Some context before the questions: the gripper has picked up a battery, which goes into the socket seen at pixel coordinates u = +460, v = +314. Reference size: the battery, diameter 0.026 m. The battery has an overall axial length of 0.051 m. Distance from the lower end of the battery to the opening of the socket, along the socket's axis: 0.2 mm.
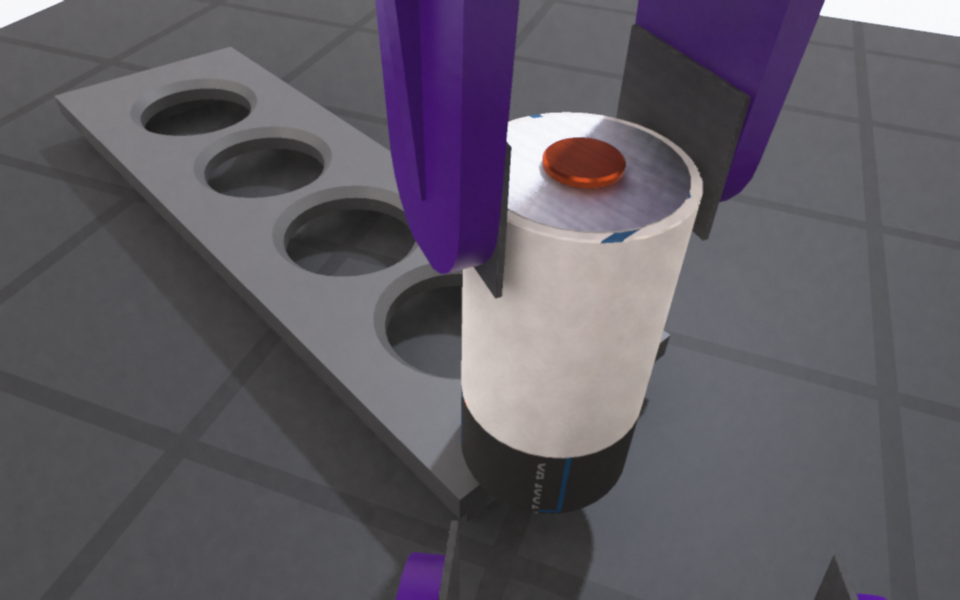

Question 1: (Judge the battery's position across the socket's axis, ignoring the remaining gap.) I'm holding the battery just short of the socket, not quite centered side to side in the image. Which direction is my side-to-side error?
Rightward.

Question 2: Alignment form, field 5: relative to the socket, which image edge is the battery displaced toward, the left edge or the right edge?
Right edge

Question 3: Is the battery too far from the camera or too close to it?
Too close to the camera, by 27.6 mm.

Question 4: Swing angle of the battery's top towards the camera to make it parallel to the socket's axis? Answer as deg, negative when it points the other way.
0

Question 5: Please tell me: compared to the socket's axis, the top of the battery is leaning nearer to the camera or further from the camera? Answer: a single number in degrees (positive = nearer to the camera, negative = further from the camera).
0
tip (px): (543, 441)
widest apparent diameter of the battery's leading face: 166 px
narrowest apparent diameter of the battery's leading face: 134 px
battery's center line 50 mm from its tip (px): (582, 167)
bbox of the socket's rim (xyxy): [384, 266, 535, 370]
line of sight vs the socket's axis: 46°
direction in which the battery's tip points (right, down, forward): [-0.03, 0.74, 0.68]
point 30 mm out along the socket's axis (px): (462, 177)
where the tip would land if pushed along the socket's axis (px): (543, 441)
